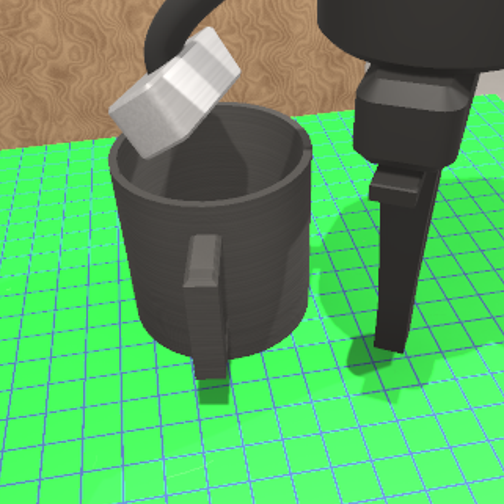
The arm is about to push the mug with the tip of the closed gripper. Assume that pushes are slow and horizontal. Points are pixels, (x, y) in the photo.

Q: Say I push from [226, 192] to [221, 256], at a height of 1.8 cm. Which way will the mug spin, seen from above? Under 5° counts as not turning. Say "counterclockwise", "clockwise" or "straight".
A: straight
